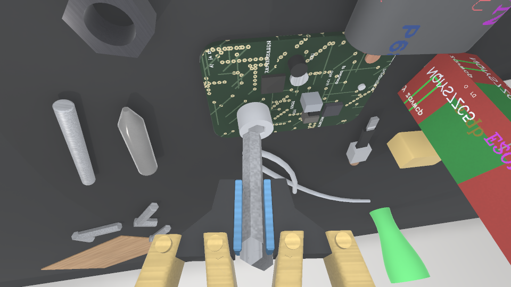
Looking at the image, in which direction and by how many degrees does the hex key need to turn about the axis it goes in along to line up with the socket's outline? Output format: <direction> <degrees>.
clockwise 14

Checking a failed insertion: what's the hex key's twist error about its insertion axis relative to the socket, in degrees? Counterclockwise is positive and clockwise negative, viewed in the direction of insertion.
14°

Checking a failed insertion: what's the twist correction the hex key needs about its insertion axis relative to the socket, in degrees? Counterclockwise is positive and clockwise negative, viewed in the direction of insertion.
-14°

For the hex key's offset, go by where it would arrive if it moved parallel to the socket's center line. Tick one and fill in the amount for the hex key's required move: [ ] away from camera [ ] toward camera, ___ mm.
Away from camera, 8 mm

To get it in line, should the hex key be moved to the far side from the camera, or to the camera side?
To the far side from the camera, 8 mm.

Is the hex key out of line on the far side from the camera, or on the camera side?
On the camera side, 8 mm.

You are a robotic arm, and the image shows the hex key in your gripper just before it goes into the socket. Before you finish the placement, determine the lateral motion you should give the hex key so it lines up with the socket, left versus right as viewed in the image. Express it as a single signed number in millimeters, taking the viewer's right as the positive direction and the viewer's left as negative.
+2 mm

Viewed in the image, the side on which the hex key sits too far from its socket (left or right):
Left

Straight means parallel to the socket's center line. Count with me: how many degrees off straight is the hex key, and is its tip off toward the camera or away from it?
2 degrees, away from the camera.

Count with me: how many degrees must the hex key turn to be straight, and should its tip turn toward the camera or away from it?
2 degrees, toward the camera.

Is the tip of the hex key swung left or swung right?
It's swung right.

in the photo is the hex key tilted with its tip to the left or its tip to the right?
right

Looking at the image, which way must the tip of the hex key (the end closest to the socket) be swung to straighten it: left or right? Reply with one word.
left
